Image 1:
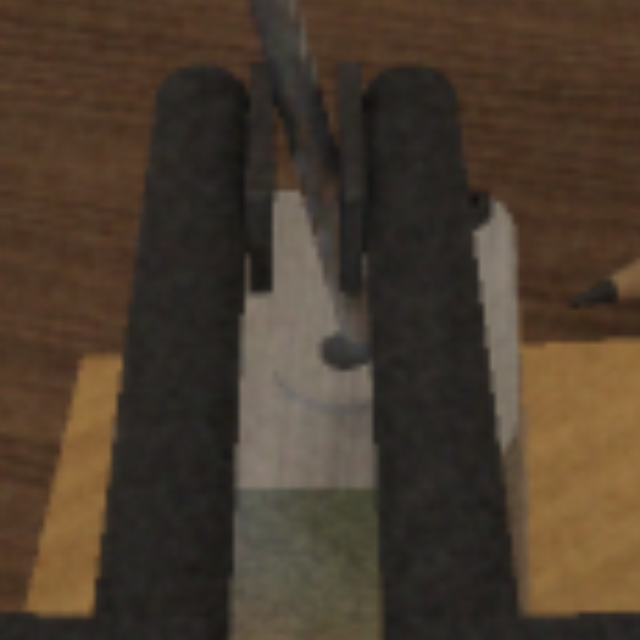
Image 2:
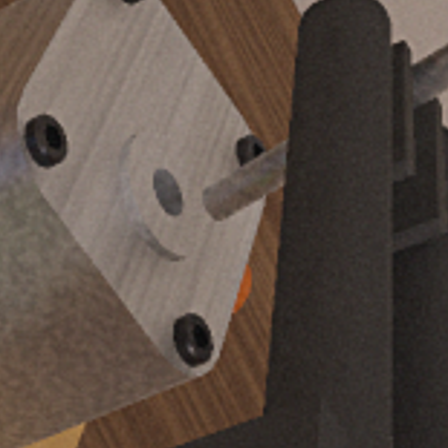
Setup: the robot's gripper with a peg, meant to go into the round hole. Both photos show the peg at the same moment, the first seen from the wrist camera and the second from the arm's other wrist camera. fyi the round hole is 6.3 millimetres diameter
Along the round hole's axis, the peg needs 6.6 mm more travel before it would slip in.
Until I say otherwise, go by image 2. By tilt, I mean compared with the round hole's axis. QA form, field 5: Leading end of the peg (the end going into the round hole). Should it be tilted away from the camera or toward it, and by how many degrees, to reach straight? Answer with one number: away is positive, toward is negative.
-3°
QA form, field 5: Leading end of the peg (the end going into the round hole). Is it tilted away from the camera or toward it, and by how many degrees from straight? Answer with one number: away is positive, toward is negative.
3°
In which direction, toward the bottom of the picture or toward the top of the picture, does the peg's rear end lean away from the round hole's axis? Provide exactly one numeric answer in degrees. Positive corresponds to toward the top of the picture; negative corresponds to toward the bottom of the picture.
+6
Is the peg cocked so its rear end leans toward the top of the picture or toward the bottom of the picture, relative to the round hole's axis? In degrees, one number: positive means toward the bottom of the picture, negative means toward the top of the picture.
-6
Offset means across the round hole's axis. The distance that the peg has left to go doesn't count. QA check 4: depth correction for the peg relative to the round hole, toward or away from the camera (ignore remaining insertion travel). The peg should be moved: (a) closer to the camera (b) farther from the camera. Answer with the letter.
b
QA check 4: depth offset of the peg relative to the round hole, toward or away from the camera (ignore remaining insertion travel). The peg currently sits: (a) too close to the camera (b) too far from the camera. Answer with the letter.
a
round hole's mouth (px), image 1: (348, 349)
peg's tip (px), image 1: (360, 326)
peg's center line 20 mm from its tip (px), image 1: (319, 175)
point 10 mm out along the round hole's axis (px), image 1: (339, 278)
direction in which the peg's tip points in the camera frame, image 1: [0.21, 0.87, 0.45]
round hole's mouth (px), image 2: (168, 192)
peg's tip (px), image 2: (214, 204)
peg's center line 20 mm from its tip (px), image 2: (342, 128)
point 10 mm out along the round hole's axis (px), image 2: (234, 162)
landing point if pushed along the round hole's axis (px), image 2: (170, 223)
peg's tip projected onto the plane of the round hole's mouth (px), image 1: (366, 373)
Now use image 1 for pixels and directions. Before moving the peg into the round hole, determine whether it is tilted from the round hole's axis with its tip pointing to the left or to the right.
right
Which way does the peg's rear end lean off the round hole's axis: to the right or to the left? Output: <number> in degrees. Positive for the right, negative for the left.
-6
